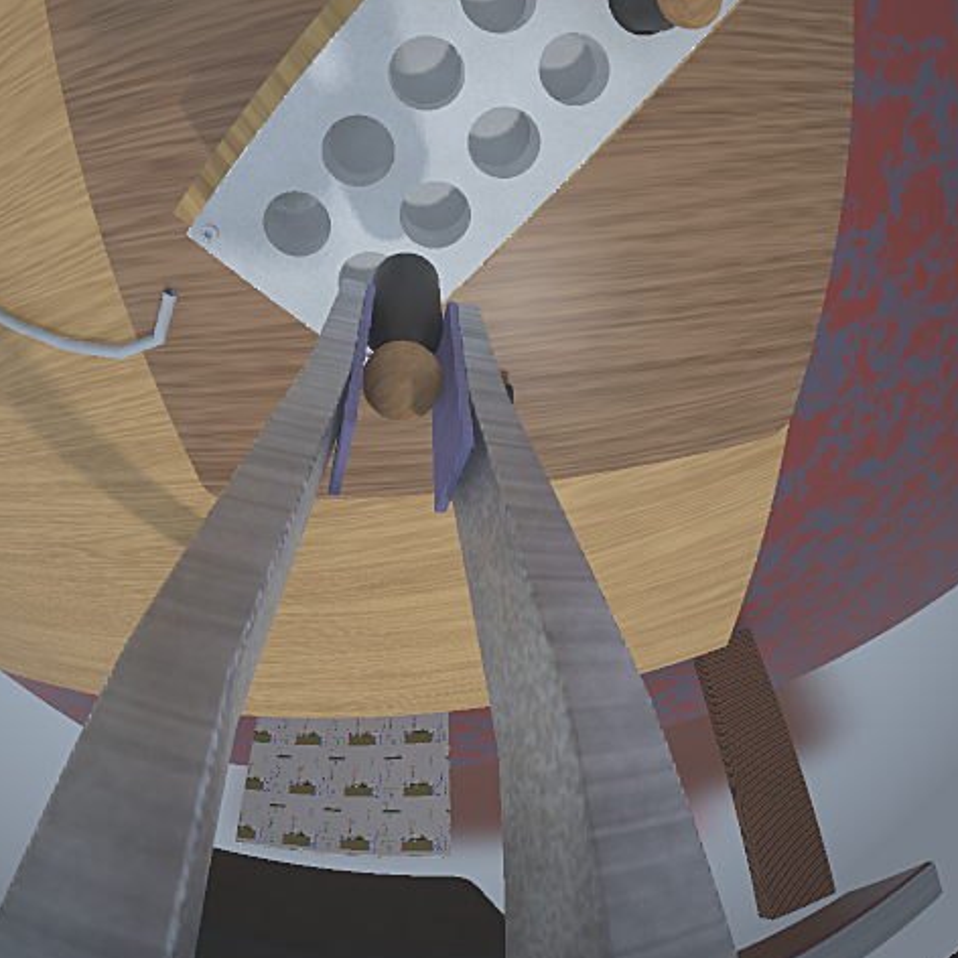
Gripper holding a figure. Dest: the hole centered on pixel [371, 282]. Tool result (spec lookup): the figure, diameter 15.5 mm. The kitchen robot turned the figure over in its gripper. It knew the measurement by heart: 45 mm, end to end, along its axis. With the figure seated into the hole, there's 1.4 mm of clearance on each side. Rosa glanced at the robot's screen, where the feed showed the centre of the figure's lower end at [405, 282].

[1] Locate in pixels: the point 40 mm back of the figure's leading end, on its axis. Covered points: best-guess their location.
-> [401, 386]
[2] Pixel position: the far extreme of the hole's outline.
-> [368, 312]
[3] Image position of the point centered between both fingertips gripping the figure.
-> [403, 324]
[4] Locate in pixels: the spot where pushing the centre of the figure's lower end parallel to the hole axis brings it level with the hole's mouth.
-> [407, 252]
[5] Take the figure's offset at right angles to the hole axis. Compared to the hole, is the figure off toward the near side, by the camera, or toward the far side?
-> Toward the near side, 10.0 mm.
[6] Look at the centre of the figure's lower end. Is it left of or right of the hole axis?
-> right
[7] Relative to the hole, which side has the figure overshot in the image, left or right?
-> Right
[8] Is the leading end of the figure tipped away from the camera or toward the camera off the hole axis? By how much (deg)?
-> 0 degrees
